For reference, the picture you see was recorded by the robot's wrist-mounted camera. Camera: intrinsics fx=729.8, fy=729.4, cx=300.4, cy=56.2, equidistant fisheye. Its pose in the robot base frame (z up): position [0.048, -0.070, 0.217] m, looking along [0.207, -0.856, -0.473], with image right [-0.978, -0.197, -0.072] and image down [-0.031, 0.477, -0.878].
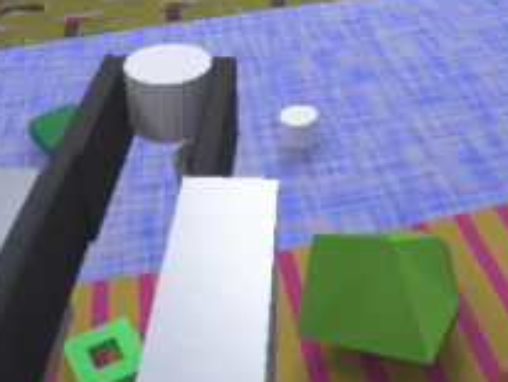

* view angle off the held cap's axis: 59°
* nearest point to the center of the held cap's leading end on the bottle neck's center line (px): x=189, y=119
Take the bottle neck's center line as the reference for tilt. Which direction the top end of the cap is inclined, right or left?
It is inclined to the right.
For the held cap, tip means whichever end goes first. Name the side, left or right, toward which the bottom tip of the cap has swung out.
left
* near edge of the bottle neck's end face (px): x=198, y=166
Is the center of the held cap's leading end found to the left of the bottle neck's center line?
yes
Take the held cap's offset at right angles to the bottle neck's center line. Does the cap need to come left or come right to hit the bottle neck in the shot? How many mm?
Right, 4.0 mm
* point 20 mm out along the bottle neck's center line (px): x=182, y=77
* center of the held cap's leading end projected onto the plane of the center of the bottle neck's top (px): x=178, y=152
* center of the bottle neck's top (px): x=195, y=151
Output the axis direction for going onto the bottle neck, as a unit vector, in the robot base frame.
[0.00, 0.00, -1.00]
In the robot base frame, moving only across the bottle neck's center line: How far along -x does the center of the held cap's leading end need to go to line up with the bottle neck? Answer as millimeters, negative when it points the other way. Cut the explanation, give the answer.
4.1
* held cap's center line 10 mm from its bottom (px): x=169, y=81
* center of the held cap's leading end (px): x=172, y=120
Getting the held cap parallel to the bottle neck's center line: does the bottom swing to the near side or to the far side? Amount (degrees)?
0°
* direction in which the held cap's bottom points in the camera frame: [-0.02, 0.89, 0.45]
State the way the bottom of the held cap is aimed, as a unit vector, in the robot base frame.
[0.08, 0.04, -1.00]
